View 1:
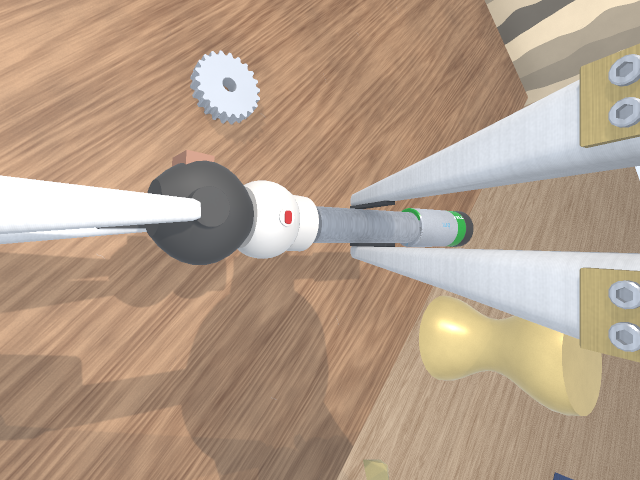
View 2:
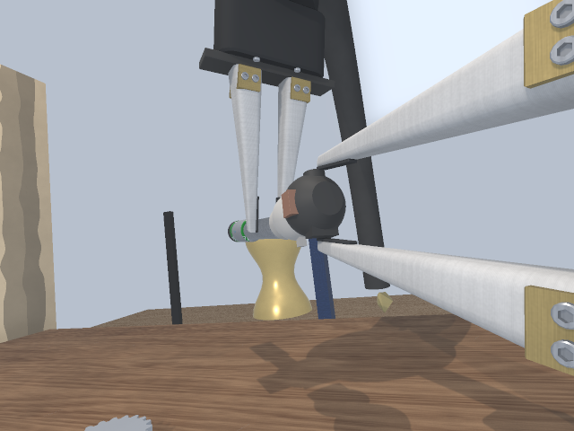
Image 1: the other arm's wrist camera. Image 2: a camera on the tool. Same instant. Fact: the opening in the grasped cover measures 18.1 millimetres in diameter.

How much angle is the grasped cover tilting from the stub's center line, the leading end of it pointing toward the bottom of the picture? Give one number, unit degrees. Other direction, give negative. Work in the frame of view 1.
3.6

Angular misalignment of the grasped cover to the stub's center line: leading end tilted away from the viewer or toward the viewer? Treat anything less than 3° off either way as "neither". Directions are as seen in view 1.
away

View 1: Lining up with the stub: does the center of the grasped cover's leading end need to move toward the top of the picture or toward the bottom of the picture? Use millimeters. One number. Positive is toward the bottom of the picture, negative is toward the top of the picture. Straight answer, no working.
0.1

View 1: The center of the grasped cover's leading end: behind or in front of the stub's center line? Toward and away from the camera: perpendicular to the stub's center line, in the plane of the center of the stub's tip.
in front

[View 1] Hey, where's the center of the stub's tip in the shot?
[311, 224]

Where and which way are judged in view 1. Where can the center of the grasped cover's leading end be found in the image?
[301, 224]

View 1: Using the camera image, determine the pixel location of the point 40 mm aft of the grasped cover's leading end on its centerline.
[214, 214]

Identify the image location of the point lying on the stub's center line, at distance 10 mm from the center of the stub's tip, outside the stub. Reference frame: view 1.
[292, 223]

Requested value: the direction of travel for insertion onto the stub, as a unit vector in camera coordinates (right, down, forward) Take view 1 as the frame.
[0.84, 0.00, 0.54]

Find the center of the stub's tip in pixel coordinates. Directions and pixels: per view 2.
[280, 226]

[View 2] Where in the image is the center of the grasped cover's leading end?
[284, 222]

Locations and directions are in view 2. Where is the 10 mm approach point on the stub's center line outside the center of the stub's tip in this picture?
[286, 226]

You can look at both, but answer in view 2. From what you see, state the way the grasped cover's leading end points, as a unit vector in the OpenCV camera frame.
[-0.38, 0.24, 0.89]

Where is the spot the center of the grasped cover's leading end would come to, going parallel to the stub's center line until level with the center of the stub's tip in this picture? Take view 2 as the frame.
[280, 223]

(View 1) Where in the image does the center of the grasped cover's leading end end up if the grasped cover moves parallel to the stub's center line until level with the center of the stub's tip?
[314, 224]

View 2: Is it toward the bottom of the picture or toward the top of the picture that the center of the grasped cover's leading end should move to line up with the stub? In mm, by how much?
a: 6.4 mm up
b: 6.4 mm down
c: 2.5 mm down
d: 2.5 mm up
c

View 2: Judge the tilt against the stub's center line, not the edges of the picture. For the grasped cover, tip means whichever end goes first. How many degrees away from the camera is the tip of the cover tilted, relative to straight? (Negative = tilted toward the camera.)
2.0°

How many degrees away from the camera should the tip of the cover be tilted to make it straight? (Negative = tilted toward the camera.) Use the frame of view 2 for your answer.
-2.0°
